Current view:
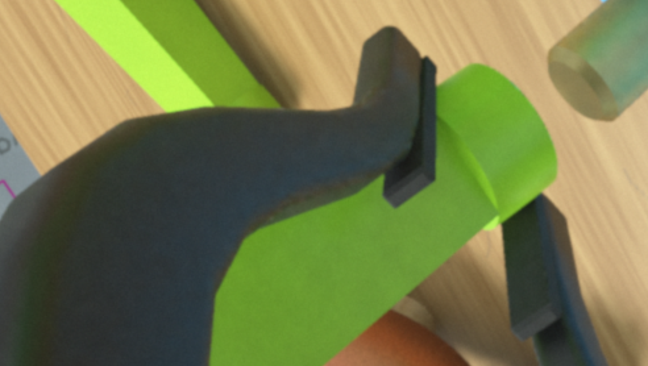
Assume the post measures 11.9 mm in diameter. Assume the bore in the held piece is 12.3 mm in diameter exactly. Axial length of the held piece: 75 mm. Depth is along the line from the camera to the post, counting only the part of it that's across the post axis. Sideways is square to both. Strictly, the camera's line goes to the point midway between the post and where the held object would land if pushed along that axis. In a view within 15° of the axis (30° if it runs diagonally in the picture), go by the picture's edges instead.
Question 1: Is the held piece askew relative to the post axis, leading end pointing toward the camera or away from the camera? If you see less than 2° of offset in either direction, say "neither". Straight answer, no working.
away
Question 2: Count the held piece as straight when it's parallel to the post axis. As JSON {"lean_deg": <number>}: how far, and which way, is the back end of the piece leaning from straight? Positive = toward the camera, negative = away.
{"lean_deg": 5.2}
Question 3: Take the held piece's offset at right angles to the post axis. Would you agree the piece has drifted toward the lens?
Yes
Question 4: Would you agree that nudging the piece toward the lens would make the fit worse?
Yes
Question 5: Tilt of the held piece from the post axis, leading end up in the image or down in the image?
down
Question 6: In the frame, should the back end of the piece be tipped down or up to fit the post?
down
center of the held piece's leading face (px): (509, 124)
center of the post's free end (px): (574, 90)
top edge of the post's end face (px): (549, 62)
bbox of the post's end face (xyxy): [547, 61, 602, 120]
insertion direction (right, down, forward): [0.72, -0.61, 0.34]
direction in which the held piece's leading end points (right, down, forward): [0.76, -0.50, 0.41]
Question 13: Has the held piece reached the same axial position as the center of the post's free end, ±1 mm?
no
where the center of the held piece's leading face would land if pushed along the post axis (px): (567, 72)
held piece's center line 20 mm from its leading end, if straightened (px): (383, 236)
